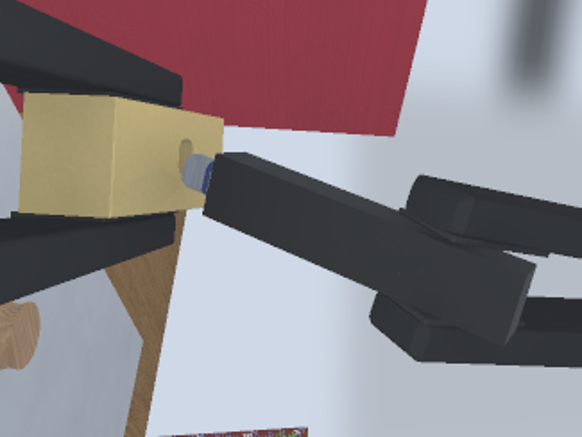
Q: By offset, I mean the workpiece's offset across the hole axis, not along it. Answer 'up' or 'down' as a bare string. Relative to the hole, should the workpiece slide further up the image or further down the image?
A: up
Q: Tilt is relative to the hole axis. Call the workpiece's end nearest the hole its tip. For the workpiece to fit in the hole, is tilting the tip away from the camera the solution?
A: No
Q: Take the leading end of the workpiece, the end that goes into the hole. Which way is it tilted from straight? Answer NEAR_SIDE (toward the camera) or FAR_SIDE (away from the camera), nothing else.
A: FAR_SIDE
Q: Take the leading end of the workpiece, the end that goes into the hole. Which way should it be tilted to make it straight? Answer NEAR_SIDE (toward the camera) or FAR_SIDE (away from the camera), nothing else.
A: NEAR_SIDE
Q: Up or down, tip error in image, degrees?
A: Up 16°
